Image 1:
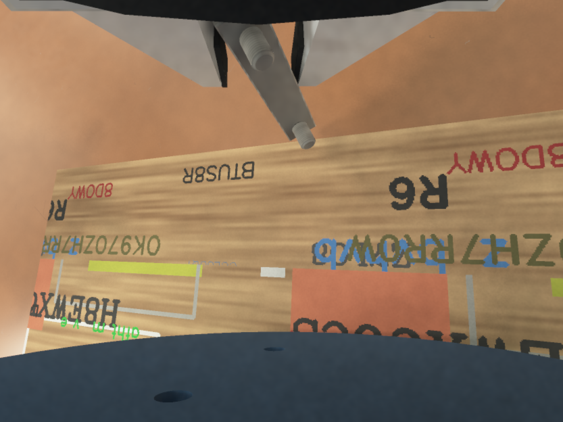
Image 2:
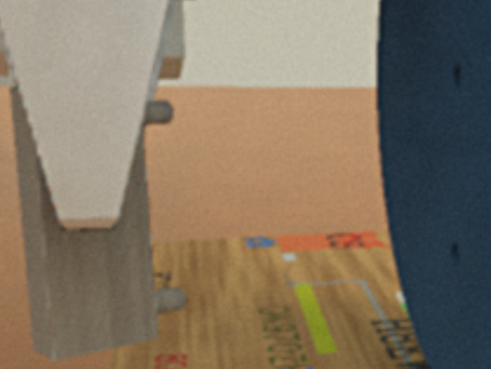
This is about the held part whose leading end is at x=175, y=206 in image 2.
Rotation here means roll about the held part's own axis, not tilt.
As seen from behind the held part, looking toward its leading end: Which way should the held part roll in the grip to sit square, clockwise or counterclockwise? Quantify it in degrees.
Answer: counterclockwise, 22°
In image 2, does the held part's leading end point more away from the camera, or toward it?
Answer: away
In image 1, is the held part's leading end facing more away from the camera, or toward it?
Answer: toward
